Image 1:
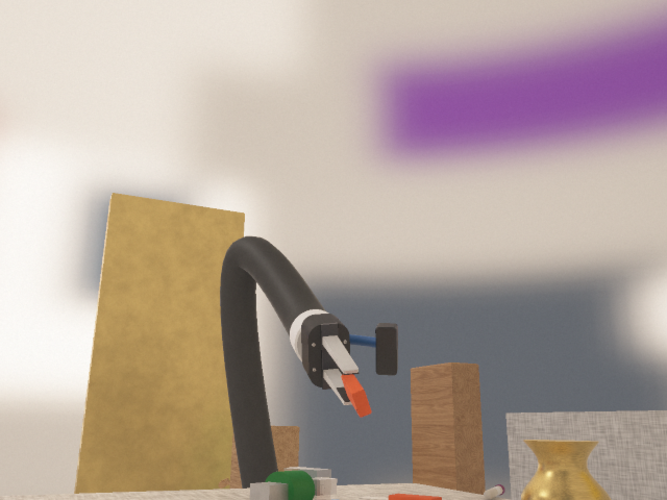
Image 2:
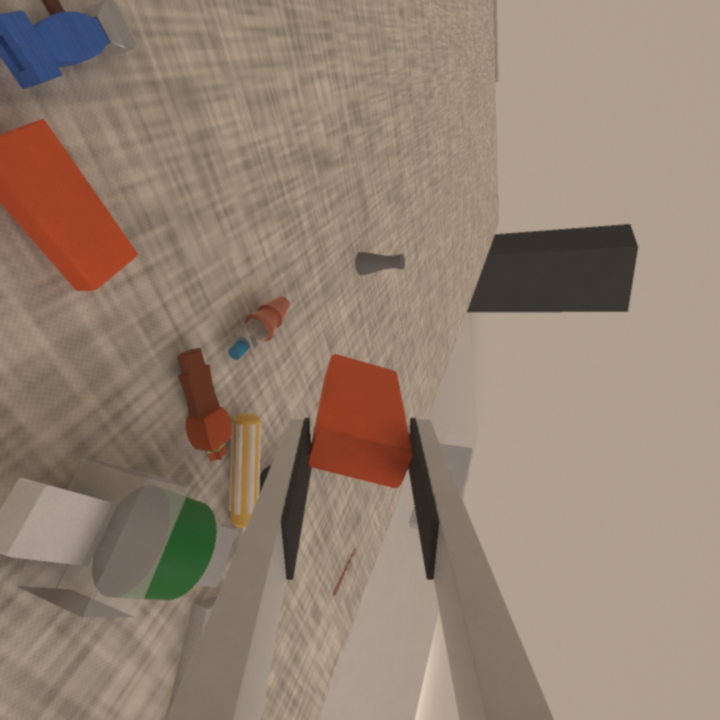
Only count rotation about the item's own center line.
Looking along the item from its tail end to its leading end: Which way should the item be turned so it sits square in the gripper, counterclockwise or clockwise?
Counterclockwise

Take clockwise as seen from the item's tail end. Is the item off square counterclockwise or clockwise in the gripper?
Clockwise

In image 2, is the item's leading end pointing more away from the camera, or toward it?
Away

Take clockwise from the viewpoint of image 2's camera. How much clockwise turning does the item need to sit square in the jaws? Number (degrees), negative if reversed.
-17

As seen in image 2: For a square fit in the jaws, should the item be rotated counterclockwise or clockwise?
Counterclockwise
